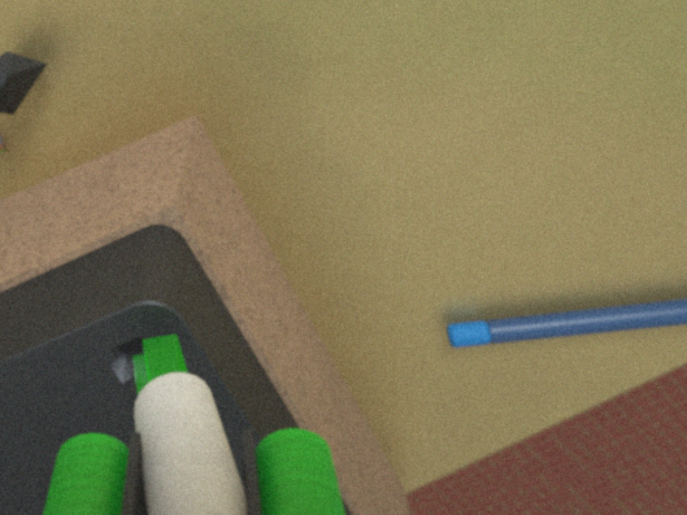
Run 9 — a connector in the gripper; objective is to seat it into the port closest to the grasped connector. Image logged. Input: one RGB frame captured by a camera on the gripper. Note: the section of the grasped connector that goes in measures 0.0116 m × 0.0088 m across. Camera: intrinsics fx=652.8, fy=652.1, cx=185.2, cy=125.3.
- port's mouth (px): [139, 363]
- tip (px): [161, 361]
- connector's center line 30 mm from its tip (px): [189, 479]
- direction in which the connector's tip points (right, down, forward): [-0.18, -0.26, 0.95]
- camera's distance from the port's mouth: 14.4 cm
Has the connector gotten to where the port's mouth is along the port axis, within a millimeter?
no
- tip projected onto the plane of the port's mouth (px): [162, 343]
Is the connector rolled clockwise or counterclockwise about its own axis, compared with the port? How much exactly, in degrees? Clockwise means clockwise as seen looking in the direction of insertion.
clockwise, 25°
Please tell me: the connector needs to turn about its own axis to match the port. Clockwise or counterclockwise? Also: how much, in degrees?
counterclockwise, 25°
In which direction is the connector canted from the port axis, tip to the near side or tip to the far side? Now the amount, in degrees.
far side, 8°
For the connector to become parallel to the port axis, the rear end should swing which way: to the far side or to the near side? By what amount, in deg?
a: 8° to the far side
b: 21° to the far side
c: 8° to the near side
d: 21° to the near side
a
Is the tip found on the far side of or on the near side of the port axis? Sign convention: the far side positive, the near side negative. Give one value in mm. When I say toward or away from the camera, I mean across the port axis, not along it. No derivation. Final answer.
-5.7
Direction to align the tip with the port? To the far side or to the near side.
far side
